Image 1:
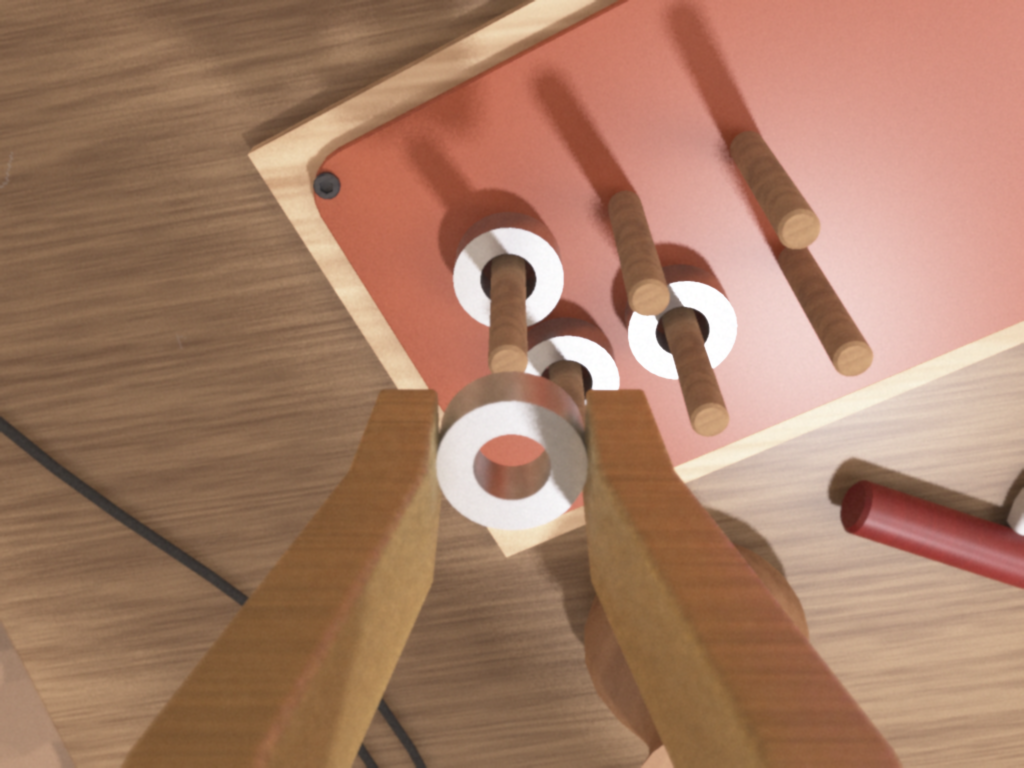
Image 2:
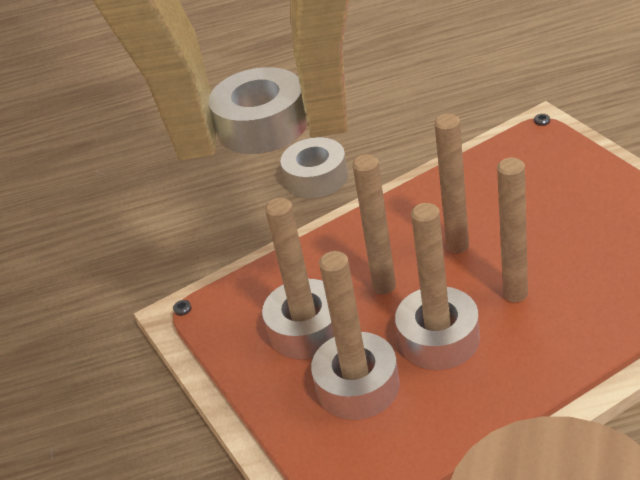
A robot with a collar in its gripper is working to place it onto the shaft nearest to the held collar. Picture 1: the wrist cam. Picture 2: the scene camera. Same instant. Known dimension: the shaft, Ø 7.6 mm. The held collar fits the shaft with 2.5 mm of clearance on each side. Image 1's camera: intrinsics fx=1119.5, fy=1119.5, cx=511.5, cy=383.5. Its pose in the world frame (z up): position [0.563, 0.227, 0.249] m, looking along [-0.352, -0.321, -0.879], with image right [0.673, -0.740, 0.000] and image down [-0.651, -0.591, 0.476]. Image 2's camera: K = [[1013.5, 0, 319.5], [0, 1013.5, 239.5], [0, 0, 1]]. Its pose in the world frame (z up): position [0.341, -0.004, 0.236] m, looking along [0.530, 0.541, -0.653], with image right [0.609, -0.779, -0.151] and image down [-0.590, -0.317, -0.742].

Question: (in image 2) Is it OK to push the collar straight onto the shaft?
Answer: Yes. It's lined up and straight, so push it straight on.
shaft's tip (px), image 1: (507, 364)
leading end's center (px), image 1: (511, 434)
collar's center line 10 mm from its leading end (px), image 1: (511, 465)
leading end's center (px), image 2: (262, 127)
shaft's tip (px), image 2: (277, 204)
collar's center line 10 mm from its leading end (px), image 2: (255, 95)
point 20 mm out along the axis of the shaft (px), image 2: (264, 147)
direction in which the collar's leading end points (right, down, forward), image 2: [0.15, 0.75, 0.65]
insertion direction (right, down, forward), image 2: [0.15, 0.74, 0.65]
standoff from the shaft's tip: 26.3 mm
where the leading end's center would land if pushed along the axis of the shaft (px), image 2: (280, 203)
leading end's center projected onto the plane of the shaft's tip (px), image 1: (511, 362)
